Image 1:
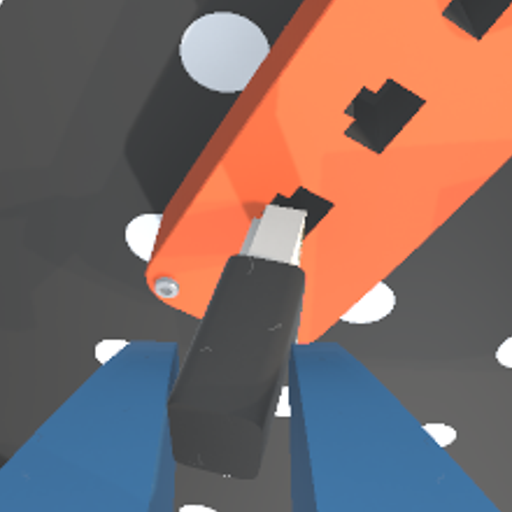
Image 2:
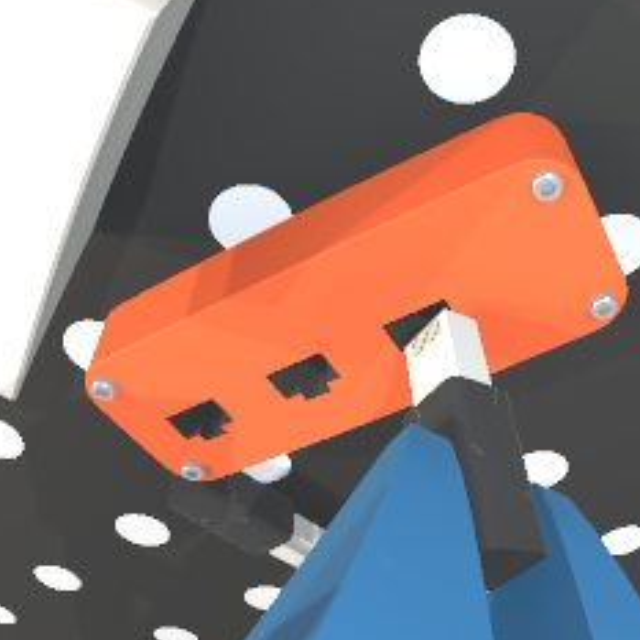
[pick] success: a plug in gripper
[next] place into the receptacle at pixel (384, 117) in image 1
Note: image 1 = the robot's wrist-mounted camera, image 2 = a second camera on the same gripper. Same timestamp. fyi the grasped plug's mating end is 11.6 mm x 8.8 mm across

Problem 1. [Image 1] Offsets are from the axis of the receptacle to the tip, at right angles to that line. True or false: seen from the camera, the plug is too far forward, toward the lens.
False

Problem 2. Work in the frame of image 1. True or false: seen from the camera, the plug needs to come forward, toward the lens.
True

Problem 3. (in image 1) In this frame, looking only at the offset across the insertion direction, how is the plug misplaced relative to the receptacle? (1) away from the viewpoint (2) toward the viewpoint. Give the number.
1

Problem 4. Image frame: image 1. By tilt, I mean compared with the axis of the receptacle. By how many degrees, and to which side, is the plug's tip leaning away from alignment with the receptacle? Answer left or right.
8 degrees, right

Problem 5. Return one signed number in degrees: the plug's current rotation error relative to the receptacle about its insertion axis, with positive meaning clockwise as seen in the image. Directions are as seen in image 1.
-28

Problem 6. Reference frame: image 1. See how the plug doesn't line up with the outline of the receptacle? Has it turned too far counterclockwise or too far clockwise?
counterclockwise

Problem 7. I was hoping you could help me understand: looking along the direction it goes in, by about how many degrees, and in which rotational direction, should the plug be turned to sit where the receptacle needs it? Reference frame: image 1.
28° clockwise

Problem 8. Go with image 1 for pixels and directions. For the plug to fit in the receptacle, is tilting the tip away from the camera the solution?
No

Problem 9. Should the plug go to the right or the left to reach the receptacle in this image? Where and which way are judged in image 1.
The right

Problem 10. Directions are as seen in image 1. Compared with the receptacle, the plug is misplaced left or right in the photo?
Left

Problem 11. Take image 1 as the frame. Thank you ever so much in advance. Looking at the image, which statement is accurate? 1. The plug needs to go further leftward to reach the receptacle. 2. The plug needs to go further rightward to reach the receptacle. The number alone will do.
2
